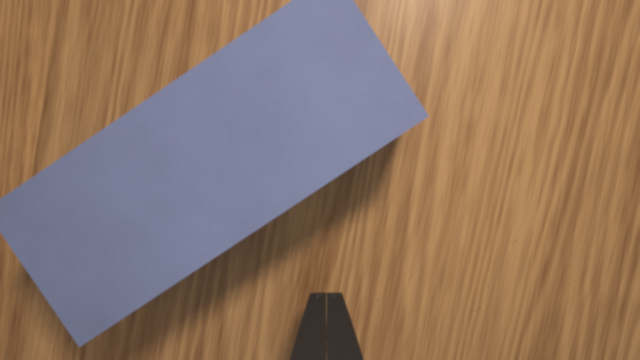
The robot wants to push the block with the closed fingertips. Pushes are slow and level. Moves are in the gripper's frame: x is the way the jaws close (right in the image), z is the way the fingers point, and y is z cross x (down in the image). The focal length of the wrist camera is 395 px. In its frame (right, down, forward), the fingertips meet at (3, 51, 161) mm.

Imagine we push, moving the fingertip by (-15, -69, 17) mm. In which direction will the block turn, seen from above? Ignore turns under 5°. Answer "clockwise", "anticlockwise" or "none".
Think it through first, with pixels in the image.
The push goes from (326, 305) to (286, 130).
In the image, it goes mostly up.
The center of mass is at (220, 163). Projected to the push's height, it's at (225, 163).
The push's line passes right of the center of mass.
Pushing up, right of the center of mass, turns it counterclockwise.
Answer: anticlockwise

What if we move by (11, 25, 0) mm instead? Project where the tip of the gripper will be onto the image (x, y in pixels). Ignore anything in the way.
(352, 357)
